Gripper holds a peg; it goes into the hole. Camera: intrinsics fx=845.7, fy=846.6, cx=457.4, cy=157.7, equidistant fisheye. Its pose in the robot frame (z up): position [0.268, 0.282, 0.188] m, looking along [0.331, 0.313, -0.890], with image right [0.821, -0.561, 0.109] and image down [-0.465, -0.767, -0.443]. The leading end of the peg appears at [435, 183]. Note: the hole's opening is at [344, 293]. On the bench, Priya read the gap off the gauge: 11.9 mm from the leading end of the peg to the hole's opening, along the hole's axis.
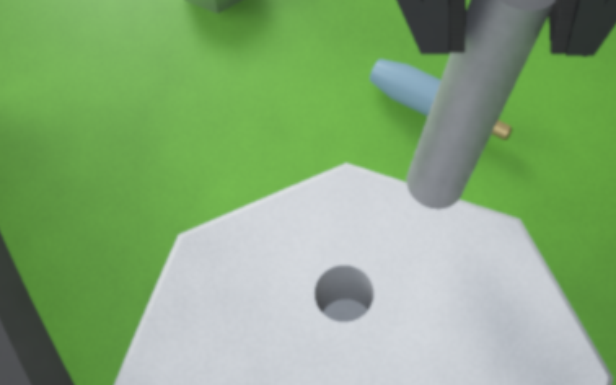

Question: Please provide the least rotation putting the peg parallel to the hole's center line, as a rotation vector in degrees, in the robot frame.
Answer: [0, -8, 0]

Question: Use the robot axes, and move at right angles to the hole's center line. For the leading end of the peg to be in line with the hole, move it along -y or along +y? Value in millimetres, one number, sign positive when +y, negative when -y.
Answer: -6

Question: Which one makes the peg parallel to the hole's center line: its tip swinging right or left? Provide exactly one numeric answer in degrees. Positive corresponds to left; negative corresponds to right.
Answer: -6

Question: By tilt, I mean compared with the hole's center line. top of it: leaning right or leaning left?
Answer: right

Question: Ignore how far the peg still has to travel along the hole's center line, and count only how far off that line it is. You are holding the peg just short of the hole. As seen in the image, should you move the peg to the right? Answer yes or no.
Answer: No

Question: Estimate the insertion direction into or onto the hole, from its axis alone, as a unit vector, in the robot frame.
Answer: [0.00, 0.00, -1.00]

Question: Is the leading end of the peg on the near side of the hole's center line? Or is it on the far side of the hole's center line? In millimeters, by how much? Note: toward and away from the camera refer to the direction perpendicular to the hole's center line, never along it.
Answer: 20 mm to the far side

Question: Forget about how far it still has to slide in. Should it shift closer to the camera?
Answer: Yes

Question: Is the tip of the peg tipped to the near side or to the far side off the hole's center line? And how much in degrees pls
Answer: 5° to the near side

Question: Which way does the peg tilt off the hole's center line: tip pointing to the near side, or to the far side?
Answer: Near side

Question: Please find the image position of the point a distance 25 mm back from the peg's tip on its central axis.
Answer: [464, 112]

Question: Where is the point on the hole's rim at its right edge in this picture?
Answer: [373, 296]

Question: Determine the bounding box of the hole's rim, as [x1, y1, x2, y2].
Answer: [314, 265, 374, 322]

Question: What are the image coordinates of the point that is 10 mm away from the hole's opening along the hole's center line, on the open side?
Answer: [343, 277]

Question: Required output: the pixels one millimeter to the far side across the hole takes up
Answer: 4.8

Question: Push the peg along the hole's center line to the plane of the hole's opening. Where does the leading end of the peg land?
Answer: [430, 207]
